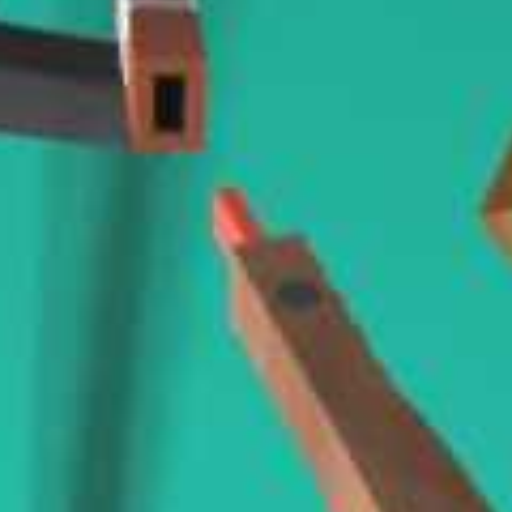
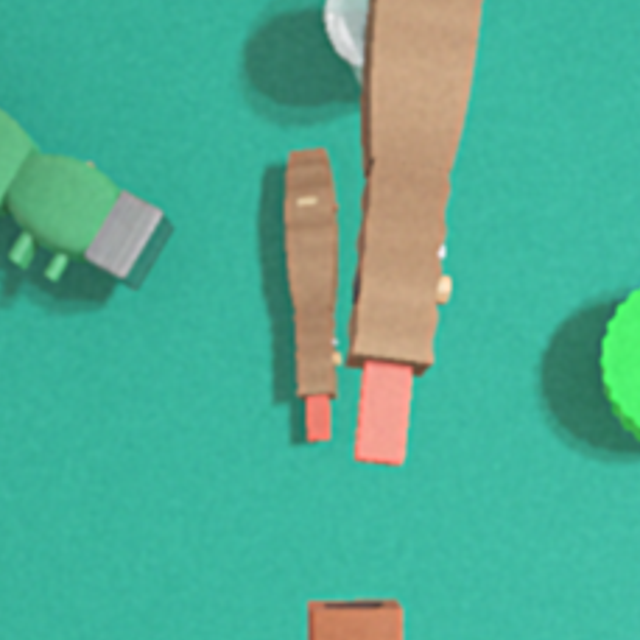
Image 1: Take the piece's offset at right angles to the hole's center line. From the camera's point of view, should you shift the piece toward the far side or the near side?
The near side
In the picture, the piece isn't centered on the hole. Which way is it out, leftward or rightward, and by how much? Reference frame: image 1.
Rightward, 2.8 mm
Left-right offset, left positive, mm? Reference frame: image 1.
-2.8 mm
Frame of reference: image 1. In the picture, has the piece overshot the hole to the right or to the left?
It has overshot to the right.
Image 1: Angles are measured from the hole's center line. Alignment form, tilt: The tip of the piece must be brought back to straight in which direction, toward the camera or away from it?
The tip must be brought back 10° away from the camera.
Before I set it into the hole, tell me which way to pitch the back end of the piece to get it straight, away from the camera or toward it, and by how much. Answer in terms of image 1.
Toward the camera by 10°
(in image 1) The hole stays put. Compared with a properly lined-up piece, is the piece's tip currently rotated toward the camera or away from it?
The tip is rotated 10° toward the camera.
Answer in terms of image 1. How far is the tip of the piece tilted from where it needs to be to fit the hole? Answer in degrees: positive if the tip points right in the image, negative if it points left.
-12°
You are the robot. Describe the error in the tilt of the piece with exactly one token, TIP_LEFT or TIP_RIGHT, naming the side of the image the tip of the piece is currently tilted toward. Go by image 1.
TIP_LEFT
